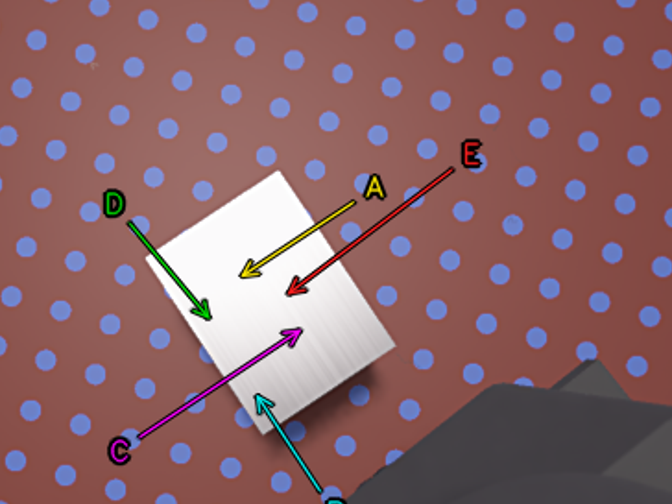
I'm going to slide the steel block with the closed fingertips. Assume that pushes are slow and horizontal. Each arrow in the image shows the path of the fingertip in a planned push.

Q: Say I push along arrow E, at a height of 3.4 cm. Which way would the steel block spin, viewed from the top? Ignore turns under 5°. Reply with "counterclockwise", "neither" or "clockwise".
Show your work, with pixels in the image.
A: The push goes from (451, 169) to (289, 293).
In the image, it goes mostly left.
The center of mass is at (270, 308).
The push's line passes through the center of mass.
Pushing left, through the center of mass, slides it with almost no turn.
Answer: neither
